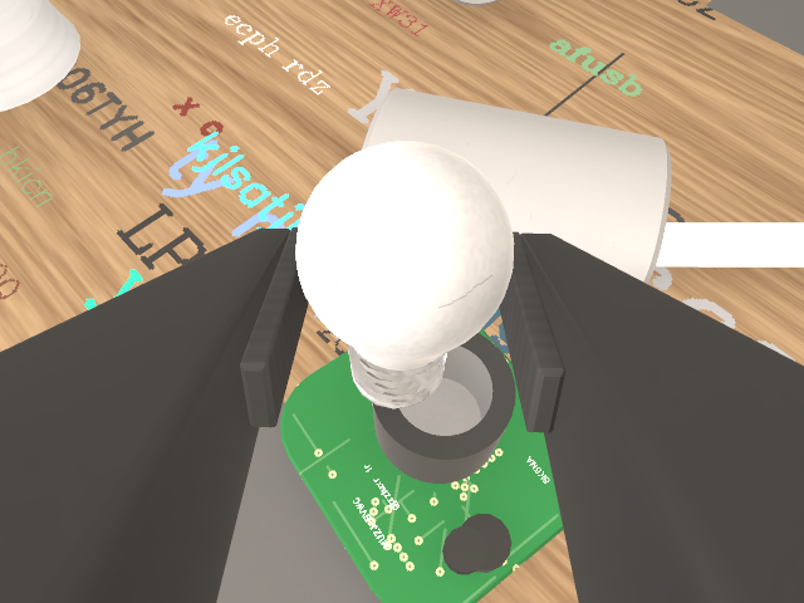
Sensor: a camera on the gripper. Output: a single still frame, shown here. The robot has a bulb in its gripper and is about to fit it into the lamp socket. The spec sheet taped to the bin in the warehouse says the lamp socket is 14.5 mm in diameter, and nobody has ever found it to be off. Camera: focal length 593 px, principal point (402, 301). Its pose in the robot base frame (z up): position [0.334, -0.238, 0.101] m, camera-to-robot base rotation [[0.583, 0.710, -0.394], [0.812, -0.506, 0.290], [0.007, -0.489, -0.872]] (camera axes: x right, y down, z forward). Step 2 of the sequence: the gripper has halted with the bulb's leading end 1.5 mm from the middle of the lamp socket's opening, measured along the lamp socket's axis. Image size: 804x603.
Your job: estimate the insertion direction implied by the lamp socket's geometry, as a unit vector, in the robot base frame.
[0.00, 0.00, -1.00]

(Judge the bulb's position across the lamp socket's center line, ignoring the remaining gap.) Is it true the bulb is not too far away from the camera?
No

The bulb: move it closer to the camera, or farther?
Closer

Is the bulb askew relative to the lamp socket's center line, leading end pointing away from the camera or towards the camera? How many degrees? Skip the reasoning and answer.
1.6° towards

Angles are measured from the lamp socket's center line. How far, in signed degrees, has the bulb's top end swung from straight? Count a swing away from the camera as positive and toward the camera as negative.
+1.6°

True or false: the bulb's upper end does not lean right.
false

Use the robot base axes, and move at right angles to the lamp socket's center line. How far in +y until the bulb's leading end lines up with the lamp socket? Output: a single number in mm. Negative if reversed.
4.0
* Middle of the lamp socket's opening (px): (443, 387)
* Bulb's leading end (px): (396, 365)
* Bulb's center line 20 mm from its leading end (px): (401, 295)
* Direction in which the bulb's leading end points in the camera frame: [-0.04, 0.51, 0.86]
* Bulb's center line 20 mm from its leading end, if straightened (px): (396, 298)
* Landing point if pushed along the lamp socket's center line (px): (396, 369)
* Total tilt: 2.3°
